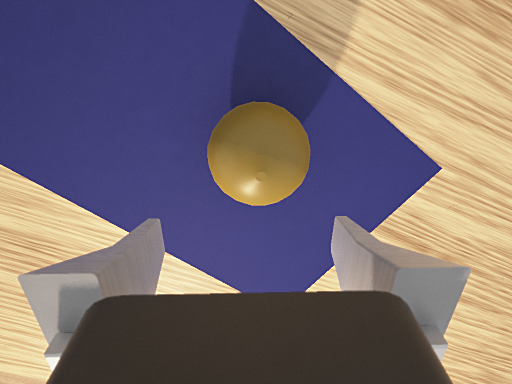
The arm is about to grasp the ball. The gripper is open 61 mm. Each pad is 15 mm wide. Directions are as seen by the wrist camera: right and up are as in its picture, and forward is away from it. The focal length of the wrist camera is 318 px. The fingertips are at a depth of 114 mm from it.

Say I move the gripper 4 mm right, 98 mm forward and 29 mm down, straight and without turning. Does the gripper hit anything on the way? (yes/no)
no
